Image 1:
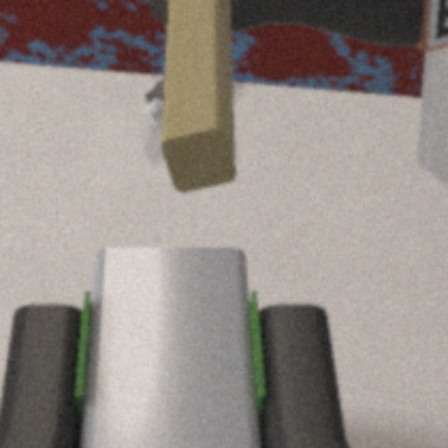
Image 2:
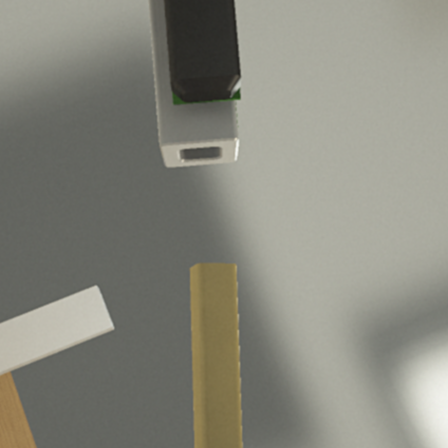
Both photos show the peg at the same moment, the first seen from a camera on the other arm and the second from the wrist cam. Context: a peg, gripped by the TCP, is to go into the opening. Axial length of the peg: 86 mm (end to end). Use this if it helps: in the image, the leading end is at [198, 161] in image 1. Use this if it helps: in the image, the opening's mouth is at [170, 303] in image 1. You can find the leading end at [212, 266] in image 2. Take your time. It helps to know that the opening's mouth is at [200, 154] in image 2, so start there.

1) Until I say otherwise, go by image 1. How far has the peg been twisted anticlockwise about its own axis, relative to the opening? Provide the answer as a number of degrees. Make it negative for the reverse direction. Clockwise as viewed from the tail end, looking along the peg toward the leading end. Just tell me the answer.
-16
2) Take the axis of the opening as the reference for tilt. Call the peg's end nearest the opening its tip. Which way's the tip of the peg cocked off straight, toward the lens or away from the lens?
Toward
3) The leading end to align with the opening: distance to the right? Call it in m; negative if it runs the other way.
-0.0037
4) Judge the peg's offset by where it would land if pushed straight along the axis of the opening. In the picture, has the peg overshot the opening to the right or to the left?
It has overshot to the right.
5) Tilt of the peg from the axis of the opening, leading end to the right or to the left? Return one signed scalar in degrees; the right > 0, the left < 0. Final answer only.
-1
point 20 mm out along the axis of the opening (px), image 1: [170, 190]
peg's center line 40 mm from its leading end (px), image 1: [200, 16]
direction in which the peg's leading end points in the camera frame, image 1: [-0.02, 0.38, -0.93]
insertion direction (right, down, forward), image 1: [0.00, 0.42, -0.91]
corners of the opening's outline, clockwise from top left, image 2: [178, 149], [220, 146], [220, 159], [180, 162]
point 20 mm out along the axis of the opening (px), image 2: [207, 245]
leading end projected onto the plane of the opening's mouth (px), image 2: [203, 149]
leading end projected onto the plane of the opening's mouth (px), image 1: [203, 298]
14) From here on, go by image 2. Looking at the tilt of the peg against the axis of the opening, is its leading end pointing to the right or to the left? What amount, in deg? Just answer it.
right, 3°
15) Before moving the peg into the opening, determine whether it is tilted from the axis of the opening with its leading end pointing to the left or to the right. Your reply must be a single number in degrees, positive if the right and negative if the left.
3
